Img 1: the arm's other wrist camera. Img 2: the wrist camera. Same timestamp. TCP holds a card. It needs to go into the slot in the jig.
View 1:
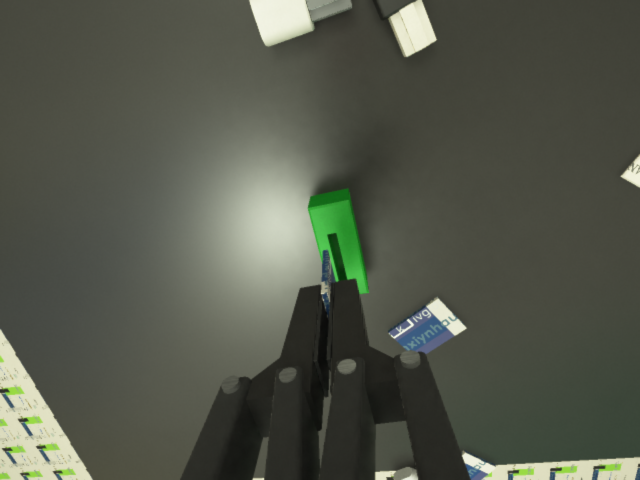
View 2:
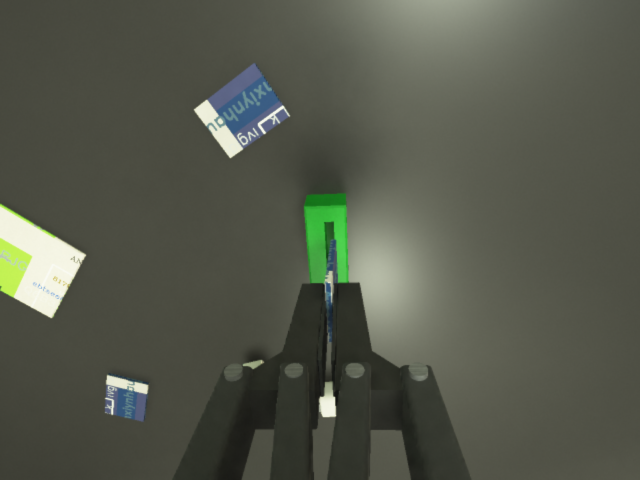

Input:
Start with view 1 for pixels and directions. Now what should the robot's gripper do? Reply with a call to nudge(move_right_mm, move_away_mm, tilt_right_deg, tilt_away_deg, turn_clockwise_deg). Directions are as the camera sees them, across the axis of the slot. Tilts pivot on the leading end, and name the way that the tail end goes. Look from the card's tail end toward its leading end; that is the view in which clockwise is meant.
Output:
nudge(2.3, 0.2, -2, 1, 0)
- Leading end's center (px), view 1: (331, 275)
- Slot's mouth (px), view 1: (338, 260)
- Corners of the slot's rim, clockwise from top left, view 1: (327, 234), (336, 232), (348, 284), (339, 285)
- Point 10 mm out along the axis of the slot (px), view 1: (337, 271)
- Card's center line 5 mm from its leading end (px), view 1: (332, 281)
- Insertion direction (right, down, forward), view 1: [0.05, -0.42, 0.91]
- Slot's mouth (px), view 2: (330, 249)
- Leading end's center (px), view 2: (334, 266)
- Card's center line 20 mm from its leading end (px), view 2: (331, 293)
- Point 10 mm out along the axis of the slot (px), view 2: (329, 260)
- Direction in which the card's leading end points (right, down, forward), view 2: [0.09, -0.42, 0.90]
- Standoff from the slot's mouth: 14.1 mm
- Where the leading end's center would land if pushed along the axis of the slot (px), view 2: (335, 250)
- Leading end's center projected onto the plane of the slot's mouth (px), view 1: (332, 259)
